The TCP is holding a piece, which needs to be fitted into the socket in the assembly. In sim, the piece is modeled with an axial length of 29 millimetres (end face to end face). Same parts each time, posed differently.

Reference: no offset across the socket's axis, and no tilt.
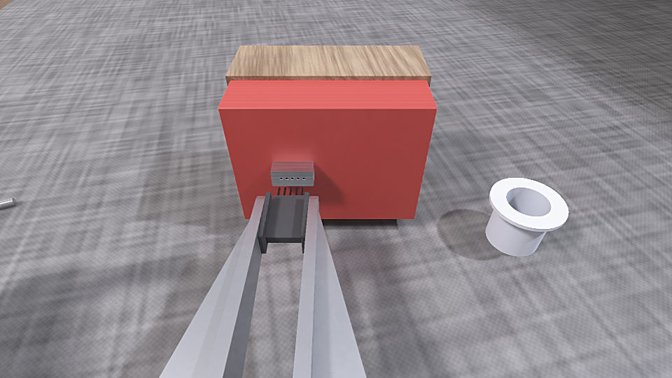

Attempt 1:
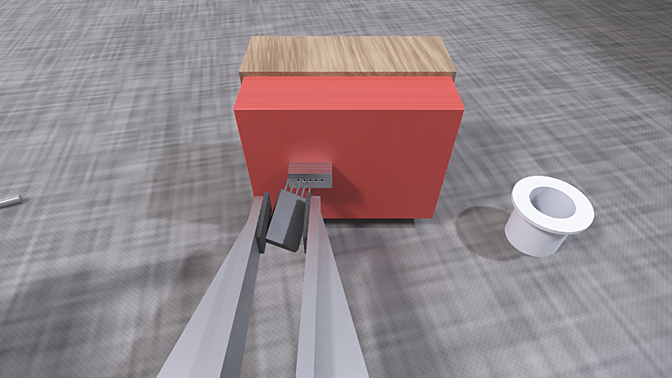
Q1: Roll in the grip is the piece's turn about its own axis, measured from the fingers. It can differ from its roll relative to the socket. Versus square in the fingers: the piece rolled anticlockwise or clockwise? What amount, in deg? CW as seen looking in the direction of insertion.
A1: 25° clockwise
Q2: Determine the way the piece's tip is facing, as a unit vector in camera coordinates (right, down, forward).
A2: [0.19, -0.83, 0.52]

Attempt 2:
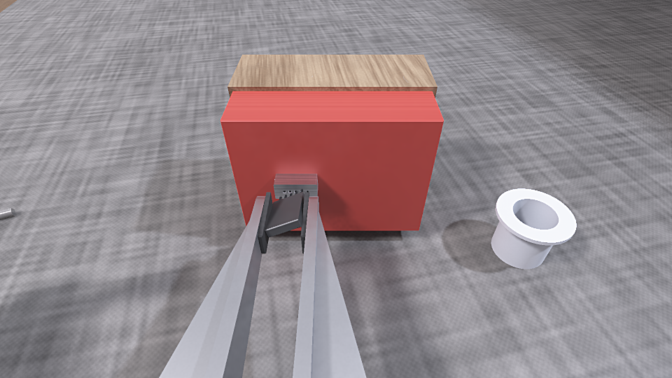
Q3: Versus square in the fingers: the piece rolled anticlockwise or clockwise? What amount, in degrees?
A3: 21° anticlockwise
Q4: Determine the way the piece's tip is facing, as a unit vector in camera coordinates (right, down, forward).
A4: [0.00, -0.43, 0.90]

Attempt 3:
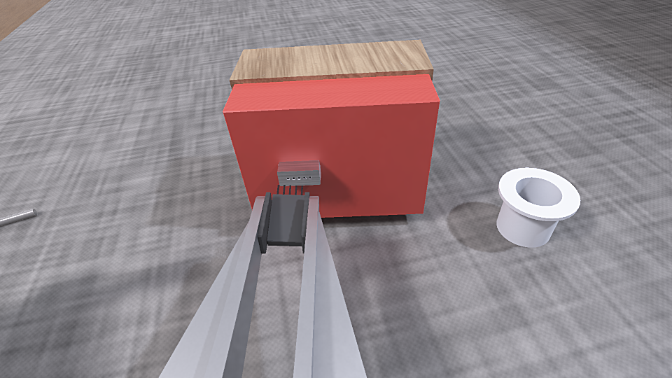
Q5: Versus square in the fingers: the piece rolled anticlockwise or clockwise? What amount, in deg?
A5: 4° clockwise
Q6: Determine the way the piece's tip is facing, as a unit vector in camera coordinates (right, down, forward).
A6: [-0.01, -0.77, 0.64]

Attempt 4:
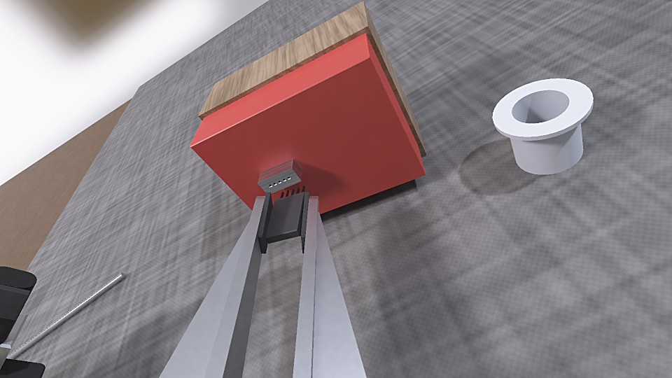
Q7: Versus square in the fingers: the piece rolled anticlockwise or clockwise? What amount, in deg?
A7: 21° anticlockwise
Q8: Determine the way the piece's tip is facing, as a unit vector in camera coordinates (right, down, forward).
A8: [0.05, -0.61, 0.79]

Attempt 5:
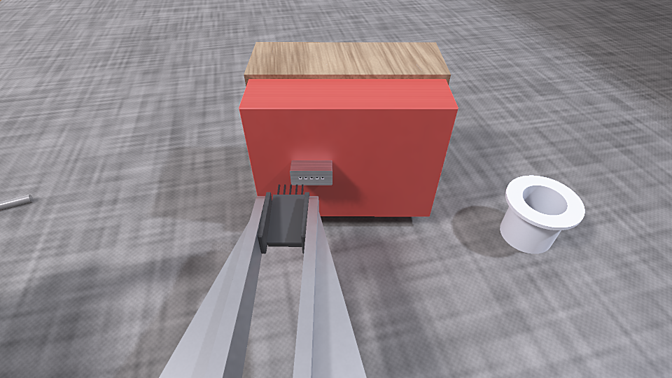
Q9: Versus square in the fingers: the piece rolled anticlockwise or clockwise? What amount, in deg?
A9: 0°
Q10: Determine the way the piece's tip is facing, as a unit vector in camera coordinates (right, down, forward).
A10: [0.00, -0.79, 0.61]

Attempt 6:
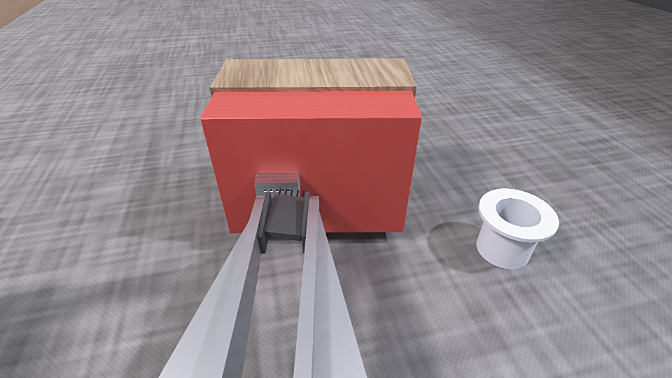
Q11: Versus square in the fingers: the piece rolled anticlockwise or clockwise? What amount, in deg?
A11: 7° clockwise
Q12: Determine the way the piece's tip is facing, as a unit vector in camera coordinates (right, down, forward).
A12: [0.02, -0.59, 0.81]
